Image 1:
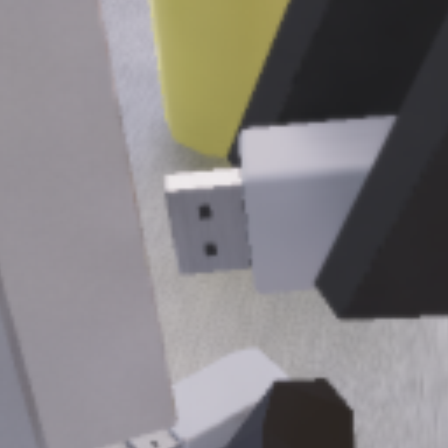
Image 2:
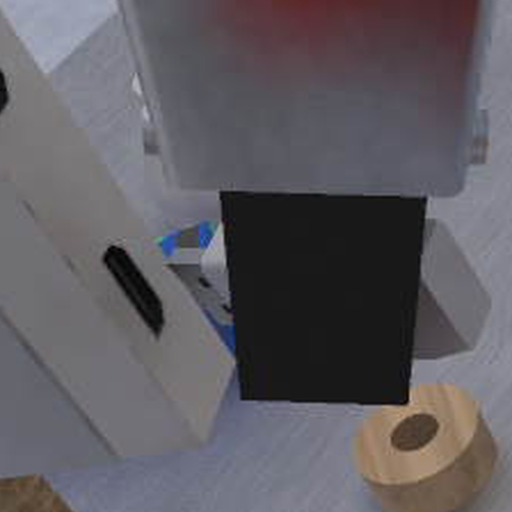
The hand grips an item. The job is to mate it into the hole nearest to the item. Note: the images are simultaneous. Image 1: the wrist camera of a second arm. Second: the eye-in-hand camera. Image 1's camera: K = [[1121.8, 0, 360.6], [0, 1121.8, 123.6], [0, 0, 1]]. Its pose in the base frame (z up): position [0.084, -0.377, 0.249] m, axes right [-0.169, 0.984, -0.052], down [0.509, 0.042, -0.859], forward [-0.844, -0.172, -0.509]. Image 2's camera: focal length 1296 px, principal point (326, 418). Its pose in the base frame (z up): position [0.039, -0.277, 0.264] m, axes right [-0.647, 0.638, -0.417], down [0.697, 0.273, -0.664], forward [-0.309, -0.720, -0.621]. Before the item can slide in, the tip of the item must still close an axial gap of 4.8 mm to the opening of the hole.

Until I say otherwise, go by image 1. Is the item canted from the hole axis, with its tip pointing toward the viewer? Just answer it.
no

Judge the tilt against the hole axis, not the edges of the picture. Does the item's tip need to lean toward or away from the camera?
It needs to lean toward the camera.
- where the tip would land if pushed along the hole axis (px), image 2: (171, 288)
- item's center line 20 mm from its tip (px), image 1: (338, 205)
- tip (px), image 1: (171, 221)
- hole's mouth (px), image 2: (136, 287)

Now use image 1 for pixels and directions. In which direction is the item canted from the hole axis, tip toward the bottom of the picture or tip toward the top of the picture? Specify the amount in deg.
up, 9°

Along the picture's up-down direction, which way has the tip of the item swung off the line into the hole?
Upward
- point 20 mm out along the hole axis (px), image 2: (263, 261)

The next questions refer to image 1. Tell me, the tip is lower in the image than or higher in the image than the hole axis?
lower

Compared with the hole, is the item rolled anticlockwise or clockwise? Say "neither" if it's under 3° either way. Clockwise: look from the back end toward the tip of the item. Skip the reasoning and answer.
anticlockwise
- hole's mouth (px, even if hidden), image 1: (134, 218)
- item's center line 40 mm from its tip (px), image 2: (446, 286)

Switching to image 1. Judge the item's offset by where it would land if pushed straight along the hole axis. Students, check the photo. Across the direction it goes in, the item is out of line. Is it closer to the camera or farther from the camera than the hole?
Farther
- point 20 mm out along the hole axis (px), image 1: (305, 175)
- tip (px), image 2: (199, 282)
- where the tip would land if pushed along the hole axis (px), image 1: (132, 231)
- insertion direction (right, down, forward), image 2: [-0.88, 0.12, 0.46]

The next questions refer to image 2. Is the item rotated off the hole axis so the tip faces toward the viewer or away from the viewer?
away

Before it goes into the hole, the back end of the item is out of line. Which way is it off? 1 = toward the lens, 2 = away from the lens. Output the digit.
1
